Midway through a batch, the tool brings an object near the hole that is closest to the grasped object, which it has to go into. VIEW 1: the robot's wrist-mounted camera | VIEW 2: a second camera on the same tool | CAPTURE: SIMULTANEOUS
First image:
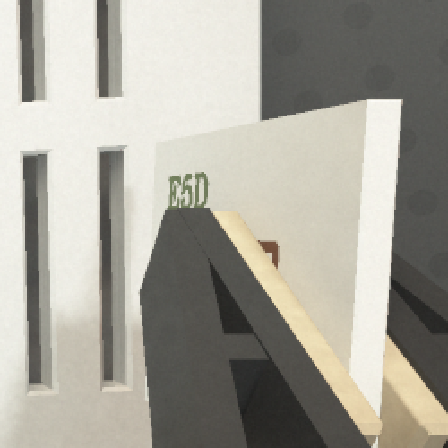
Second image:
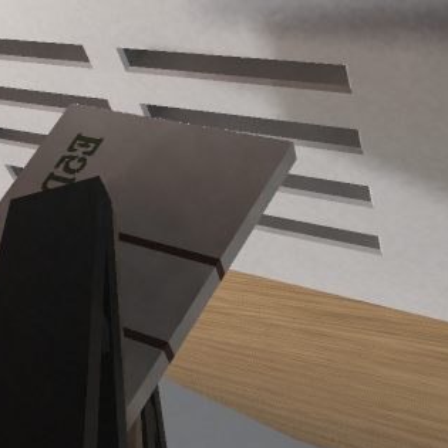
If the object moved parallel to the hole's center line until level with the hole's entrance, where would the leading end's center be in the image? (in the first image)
(124,269)
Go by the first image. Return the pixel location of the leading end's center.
(160,272)
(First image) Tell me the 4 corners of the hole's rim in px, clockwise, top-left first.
(100,150), (124,149), (128,386), (104,387)
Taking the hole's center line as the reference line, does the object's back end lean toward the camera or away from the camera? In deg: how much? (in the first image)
0.0°
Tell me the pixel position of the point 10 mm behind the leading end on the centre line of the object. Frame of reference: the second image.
(122,207)
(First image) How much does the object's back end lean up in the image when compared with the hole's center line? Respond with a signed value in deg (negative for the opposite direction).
-0.2
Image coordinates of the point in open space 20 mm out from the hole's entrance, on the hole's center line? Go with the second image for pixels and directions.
(120,223)
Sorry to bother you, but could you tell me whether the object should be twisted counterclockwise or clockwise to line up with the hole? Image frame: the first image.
Counterclockwise
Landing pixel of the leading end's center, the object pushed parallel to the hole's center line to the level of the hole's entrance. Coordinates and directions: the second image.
(222,60)
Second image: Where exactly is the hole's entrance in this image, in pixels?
(225,68)
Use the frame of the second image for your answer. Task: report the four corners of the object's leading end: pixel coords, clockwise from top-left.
(71,101), (294,140), (297,157), (78,117)
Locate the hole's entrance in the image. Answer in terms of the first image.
(114,270)
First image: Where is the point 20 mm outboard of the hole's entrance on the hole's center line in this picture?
(203,280)
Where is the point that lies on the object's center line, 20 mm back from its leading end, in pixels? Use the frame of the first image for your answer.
(271,286)
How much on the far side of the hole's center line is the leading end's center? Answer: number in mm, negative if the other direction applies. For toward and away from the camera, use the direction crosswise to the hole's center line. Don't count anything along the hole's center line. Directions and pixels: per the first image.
1
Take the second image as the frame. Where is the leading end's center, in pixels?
(176,127)
